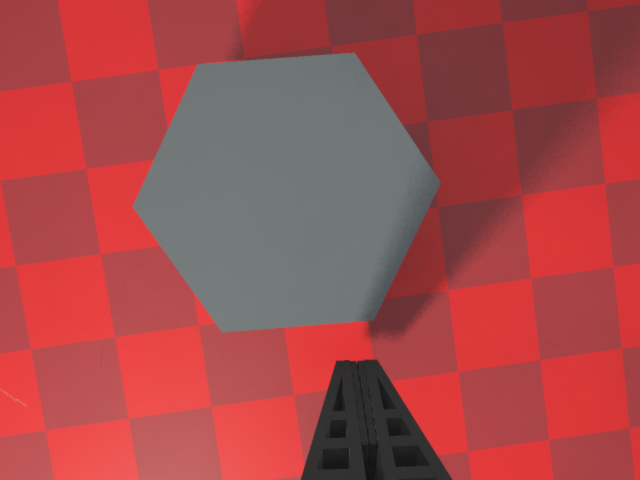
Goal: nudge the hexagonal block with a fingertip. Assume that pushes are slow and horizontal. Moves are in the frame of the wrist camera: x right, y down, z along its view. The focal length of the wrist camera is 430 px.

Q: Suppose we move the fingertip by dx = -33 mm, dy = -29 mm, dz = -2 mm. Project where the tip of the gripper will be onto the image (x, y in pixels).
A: (229, 275)

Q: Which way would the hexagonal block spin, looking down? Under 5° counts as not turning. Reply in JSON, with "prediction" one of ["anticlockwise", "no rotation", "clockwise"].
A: {"prediction": "clockwise"}
